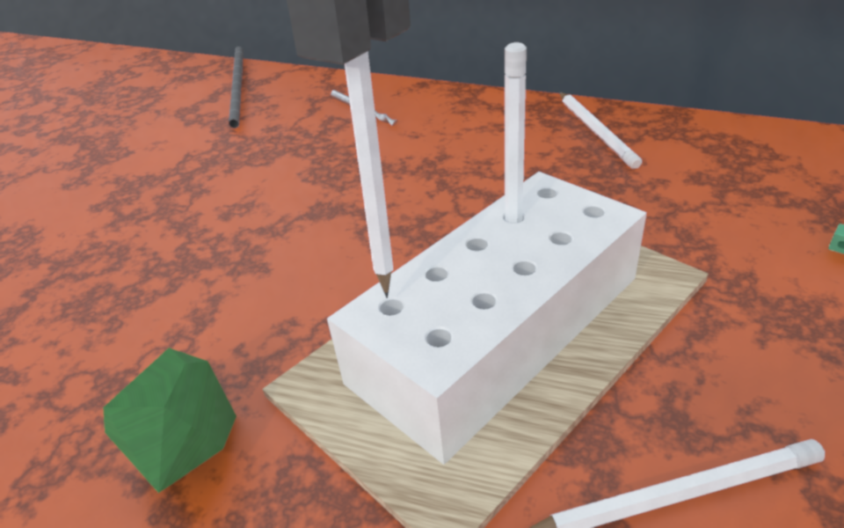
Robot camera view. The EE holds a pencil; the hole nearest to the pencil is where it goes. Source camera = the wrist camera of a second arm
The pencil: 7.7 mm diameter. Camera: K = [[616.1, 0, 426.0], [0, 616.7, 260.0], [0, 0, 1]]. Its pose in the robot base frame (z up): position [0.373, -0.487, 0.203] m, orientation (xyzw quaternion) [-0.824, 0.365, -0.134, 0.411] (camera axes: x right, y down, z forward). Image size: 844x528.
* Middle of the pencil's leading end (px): (387, 297)
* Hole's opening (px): (391, 306)
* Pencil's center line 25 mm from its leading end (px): (380, 244)
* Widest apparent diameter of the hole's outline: 24 px
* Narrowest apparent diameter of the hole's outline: 16 px
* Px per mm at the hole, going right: 2.6
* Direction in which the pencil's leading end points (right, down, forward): [0.06, 0.80, 0.60]
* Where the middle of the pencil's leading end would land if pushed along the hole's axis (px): (388, 304)
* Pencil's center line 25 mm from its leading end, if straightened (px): (378, 245)
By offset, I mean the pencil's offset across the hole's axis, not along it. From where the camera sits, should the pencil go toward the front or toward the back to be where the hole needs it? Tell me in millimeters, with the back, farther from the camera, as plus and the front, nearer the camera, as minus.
-1 mm
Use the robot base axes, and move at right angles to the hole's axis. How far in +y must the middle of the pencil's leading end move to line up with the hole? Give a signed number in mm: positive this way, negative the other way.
-2
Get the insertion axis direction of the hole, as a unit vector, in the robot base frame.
[0.00, 0.00, -1.00]
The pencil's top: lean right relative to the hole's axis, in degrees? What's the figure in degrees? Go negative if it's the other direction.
+1
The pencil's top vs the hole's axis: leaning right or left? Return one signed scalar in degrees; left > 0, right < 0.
-1
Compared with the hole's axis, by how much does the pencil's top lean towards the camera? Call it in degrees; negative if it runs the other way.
-2
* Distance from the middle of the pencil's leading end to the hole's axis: 2 mm
